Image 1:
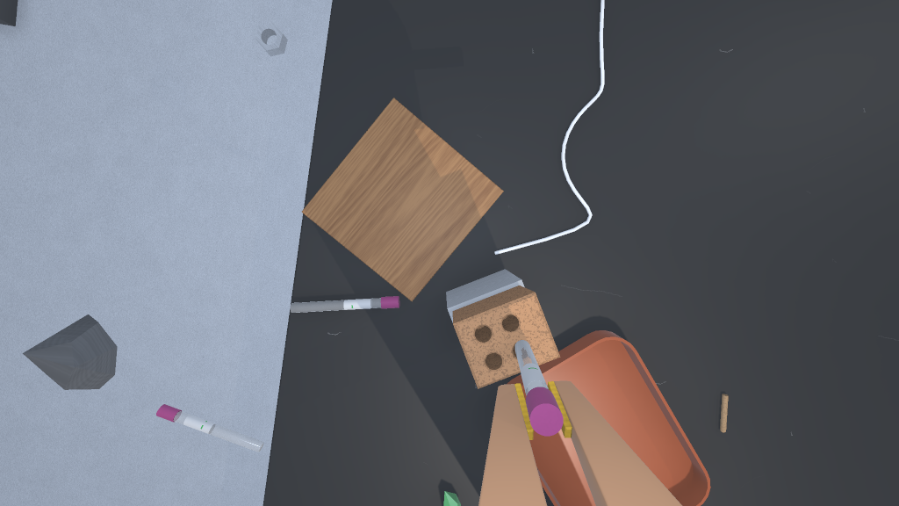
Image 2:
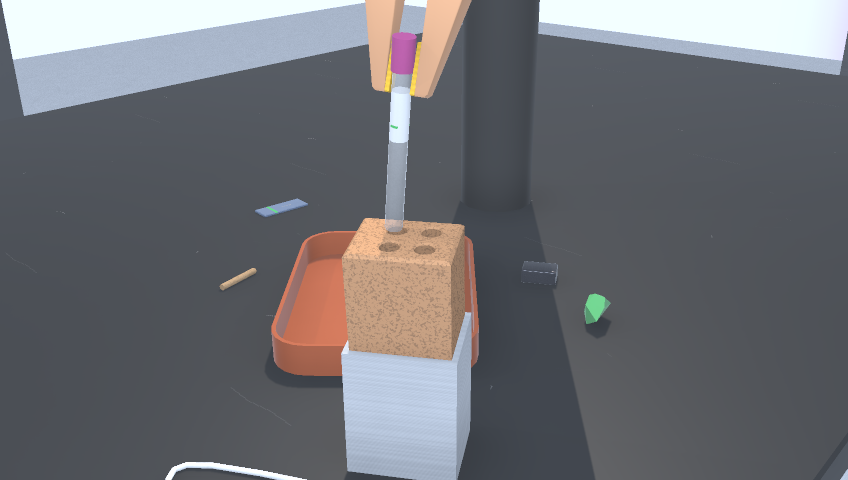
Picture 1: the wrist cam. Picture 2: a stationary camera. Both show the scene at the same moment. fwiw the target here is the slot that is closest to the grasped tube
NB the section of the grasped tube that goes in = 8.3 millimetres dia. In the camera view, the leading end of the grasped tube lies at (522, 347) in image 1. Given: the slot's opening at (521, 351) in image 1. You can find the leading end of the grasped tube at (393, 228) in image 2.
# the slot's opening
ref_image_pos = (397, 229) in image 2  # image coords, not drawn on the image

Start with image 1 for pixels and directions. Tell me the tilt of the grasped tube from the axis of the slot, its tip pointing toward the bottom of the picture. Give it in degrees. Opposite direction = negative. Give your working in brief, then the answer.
Tip at (522, 347)
50 mm back along its center line: (532, 377)
If it were straight, that would be at (545, 376)
The difference has a component of 1.1 px toward the bottom of the picture
At about 2.47 px/mm, that's 1.1 / 2.47 = 0.4 mm
Its tail end leans asin(0.4 / 50) = 0° that way
Final answer: 0
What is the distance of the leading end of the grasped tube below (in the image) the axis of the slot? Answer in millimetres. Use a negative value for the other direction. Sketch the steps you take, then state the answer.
Tip at (522, 347), slot at (521, 351)
Gap along the axis ≈ 1.9 mm
Pushed straight in, it lands at (521, 346)
Its miss has a component of 4.8 px toward the top of the picture
Scale that way ≈ 1.85 px/mm
Offset = 4.8 / 1.85 = 2.6 mm
Final answer: -2.6
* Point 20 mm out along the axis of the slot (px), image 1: (528, 361)
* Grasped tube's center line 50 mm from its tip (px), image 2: (399, 126)
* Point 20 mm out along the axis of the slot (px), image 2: (395, 189)
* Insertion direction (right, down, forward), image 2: [0.02, 0.88, 0.47]
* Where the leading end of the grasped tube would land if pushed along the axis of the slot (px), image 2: (393, 231)
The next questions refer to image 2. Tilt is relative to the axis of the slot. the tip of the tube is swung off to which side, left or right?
left
